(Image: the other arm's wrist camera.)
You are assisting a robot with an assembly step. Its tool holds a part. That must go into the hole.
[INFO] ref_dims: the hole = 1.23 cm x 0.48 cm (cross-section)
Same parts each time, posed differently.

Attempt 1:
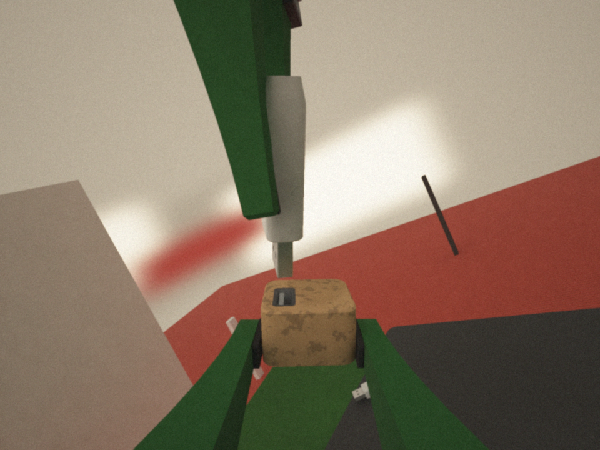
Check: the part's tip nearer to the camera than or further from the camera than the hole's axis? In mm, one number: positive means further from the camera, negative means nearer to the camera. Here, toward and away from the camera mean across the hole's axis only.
3
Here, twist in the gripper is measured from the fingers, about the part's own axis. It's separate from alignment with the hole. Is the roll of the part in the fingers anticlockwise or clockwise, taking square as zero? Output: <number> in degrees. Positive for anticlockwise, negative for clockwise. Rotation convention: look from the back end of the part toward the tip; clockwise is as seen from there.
21
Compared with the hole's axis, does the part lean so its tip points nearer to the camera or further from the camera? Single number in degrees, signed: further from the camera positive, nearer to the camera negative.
13
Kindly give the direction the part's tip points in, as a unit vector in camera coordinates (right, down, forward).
[-0.01, 0.92, 0.38]

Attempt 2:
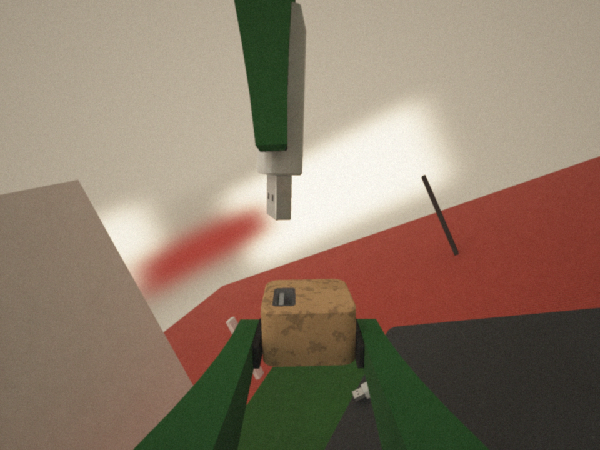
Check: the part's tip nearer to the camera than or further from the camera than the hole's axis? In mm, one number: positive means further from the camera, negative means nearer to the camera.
-1
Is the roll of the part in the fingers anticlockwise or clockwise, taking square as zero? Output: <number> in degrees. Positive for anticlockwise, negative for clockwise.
16
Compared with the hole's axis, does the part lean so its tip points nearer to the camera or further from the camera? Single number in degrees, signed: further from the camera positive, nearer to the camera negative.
0
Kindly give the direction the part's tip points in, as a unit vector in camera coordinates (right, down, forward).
[-0.03, 0.98, 0.18]

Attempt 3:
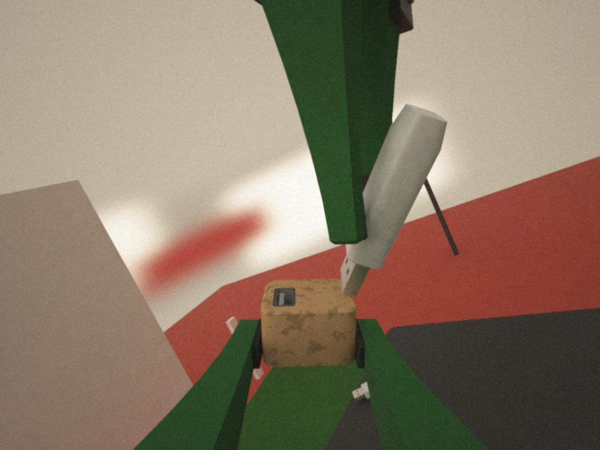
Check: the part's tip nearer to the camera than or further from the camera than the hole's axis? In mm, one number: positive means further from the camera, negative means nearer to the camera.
5
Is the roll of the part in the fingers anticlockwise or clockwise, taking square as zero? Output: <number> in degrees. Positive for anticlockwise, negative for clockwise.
31
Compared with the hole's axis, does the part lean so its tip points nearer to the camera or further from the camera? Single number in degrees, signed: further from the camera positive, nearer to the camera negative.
20
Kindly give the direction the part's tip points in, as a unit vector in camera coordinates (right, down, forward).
[-0.27, 0.83, 0.49]
